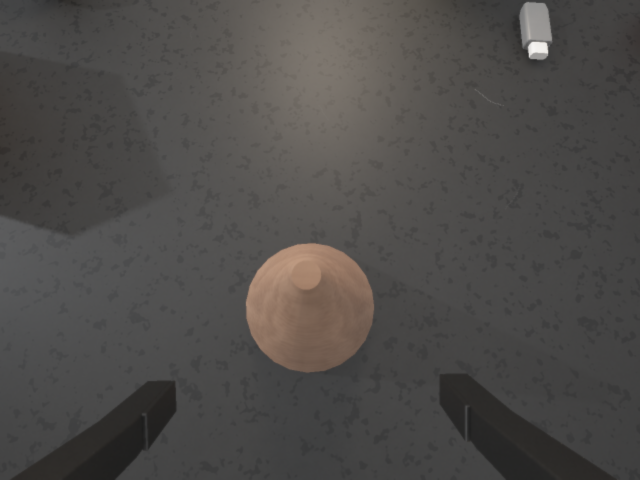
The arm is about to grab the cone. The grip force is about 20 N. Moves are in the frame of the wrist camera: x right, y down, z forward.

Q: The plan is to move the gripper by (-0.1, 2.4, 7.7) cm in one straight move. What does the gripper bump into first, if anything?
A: Nothing

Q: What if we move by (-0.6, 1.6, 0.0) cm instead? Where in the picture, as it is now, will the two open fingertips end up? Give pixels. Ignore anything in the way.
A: (158, 442) and (421, 435)

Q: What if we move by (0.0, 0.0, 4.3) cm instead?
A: (213, 355) and (409, 351)
